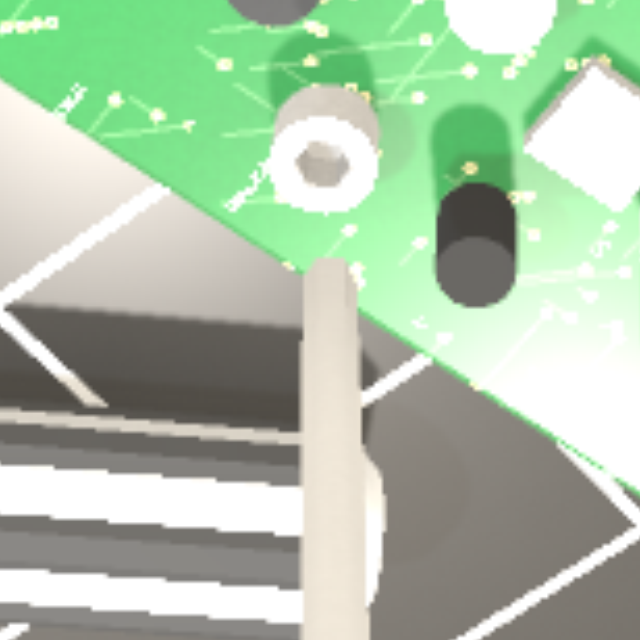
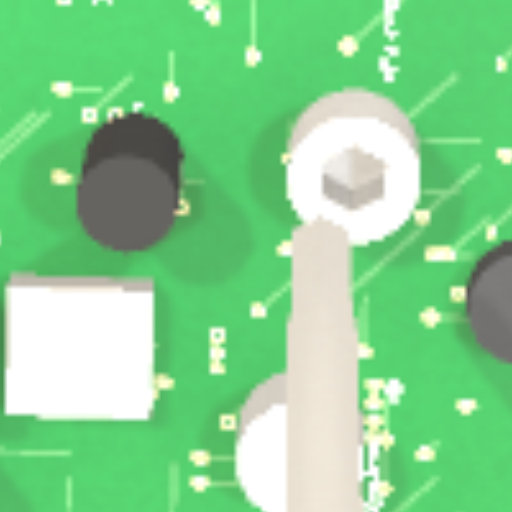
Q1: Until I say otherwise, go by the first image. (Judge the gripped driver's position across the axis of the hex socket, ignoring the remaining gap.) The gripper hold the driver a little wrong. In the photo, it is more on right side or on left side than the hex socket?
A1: Right side

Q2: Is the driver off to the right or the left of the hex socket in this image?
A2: The right

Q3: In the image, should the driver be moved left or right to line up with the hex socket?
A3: Left

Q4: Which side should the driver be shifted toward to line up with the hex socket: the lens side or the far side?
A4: the lens side

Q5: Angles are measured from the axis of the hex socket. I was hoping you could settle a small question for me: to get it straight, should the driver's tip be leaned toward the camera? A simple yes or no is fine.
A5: Yes

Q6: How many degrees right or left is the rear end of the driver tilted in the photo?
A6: 3° right.

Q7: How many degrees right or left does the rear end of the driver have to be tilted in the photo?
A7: 3° left.

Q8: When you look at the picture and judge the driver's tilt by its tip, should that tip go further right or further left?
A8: The tip should go further right.
